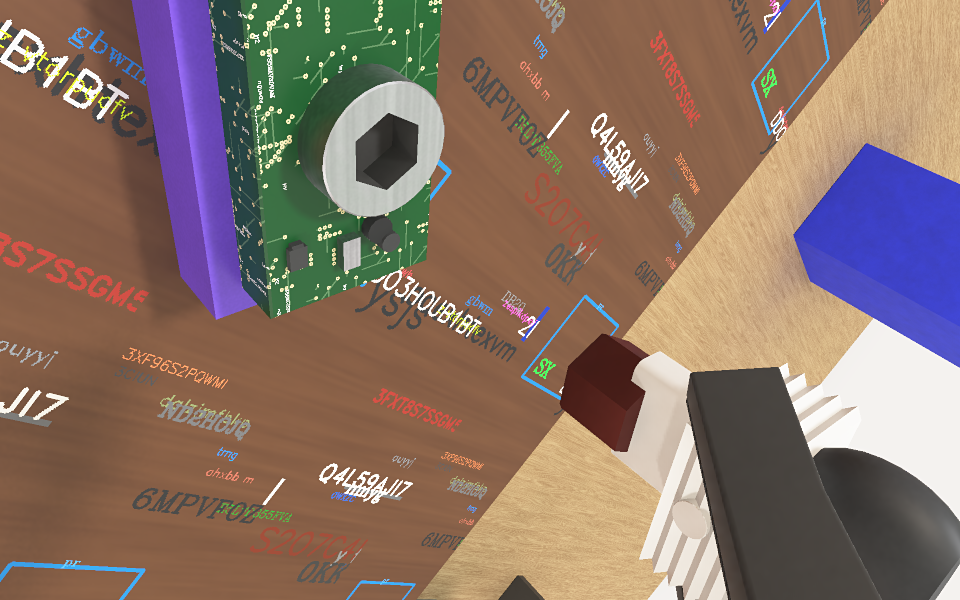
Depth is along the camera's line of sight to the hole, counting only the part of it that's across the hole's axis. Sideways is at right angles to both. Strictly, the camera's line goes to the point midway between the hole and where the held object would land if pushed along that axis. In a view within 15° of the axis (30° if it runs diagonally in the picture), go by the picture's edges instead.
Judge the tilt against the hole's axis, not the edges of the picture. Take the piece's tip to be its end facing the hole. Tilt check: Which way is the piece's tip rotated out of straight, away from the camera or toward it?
The tip is rotated 2° away from the camera.

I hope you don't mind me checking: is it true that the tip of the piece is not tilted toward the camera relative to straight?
Yes

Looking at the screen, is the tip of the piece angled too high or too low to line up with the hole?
Too low

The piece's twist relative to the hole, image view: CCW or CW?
CW

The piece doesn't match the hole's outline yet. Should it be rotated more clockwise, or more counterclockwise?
It should be rotated more counterclockwise.

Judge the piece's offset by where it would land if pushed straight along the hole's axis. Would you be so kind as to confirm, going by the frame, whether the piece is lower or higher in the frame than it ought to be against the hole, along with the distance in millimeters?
Lower, 9.5 mm
